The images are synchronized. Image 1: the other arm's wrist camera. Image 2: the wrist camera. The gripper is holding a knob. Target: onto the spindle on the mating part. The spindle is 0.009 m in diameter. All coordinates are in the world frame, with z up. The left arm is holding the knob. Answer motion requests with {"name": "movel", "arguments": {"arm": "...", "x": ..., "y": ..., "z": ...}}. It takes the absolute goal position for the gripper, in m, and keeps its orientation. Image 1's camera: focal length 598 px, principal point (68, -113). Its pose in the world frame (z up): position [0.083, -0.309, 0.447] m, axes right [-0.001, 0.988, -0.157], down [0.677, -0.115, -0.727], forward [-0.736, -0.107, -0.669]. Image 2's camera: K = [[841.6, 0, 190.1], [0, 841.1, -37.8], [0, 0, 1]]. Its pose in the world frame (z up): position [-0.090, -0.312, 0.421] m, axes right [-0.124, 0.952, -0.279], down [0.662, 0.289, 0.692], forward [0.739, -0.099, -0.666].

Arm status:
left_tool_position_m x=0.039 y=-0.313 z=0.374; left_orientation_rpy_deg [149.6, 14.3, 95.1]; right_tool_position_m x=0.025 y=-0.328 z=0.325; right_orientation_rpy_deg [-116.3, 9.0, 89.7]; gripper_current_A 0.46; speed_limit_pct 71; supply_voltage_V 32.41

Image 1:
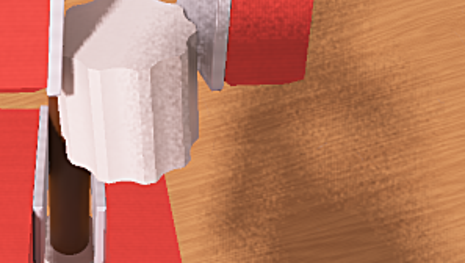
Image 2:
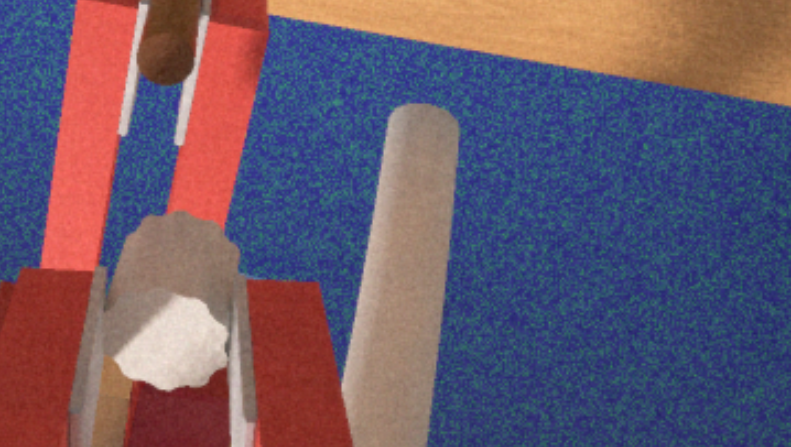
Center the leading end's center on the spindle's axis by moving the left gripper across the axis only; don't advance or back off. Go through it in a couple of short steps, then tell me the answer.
Now at x=0.039 y=-0.313 z=0.374
Move by x=-0.030 y=-0.011 z=-0.013
x: 0.039 - 0.030 = 0.009
y: -0.313 - 0.011 = -0.324
z: 0.374 - 0.013 = 0.361
So: {"name": "movel", "arguments": {"arm": "left", "x": 0.009, "y": -0.324, "z": 0.361}}
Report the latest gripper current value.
0.46 A
